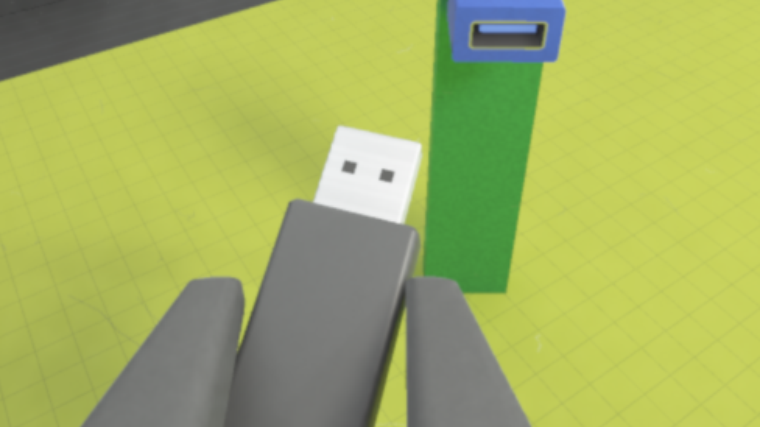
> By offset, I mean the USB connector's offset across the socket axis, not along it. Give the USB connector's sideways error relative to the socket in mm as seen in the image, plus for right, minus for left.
-21.3 mm
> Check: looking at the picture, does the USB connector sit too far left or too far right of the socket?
Too far left
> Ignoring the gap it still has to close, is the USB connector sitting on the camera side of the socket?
Yes
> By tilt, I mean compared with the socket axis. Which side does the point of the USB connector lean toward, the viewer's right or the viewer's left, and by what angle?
The viewer's right, 19°
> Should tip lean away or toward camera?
away
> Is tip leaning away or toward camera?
toward
